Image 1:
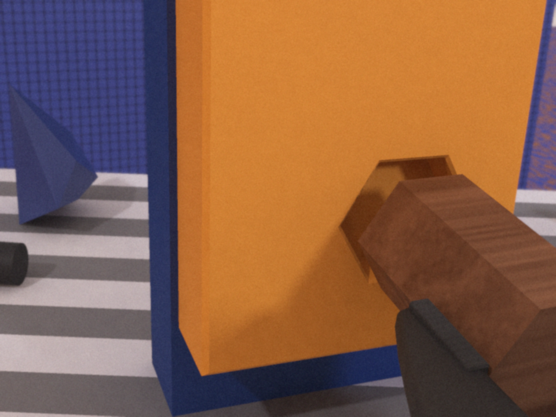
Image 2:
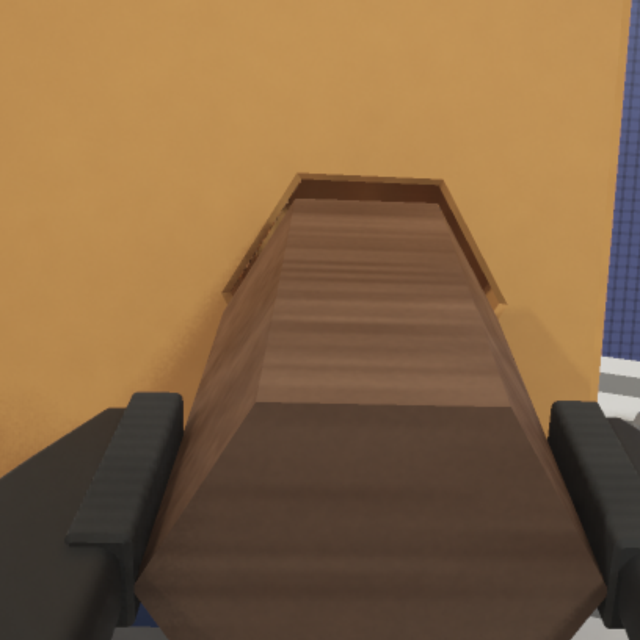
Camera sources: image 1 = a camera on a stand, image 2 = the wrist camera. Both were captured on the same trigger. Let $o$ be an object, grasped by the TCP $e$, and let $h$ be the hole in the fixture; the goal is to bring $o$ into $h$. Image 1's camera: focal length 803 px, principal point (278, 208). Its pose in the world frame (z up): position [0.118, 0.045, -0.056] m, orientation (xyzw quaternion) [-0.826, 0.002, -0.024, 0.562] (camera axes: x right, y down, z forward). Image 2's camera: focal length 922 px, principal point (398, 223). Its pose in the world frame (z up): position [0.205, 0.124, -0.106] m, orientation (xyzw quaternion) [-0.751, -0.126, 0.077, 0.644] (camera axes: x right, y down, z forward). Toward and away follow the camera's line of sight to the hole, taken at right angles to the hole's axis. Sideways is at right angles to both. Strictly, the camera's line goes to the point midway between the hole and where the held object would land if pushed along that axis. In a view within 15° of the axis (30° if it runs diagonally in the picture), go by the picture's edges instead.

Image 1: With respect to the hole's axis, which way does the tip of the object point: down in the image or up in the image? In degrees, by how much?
Up, 4°
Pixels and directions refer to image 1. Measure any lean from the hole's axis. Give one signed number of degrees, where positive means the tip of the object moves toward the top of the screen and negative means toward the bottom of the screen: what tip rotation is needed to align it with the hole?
-4
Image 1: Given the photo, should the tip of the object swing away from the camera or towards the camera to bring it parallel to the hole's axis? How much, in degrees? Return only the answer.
Away, 7°
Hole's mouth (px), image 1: (407, 220)
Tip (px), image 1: (420, 232)
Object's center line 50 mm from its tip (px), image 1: (536, 344)
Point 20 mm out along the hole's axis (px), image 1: (444, 248)
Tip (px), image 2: (362, 315)
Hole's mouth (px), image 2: (364, 299)
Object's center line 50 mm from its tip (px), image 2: (372, 533)
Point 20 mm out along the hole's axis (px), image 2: (362, 337)
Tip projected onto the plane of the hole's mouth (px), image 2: (363, 301)
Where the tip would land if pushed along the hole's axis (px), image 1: (406, 221)
